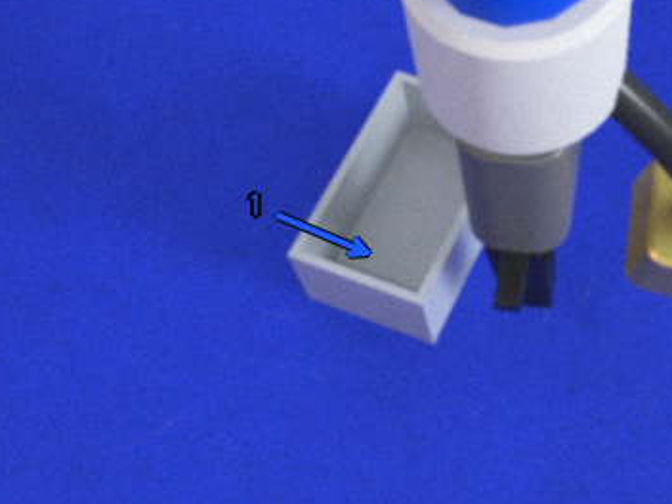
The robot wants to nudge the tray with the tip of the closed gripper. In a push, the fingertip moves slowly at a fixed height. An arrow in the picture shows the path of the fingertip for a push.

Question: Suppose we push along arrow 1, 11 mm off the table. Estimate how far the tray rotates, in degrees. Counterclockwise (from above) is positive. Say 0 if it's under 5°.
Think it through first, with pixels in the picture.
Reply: The push goes from (278, 215) to (366, 252).
In the picture, it goes mostly right.
The center of mass is at (416, 209). Projected to the push's height, it's at (417, 215).
The push's line passes below the center of mass.
Pushing right, below the center of mass, turns it counterclockwise.
Answer: 21
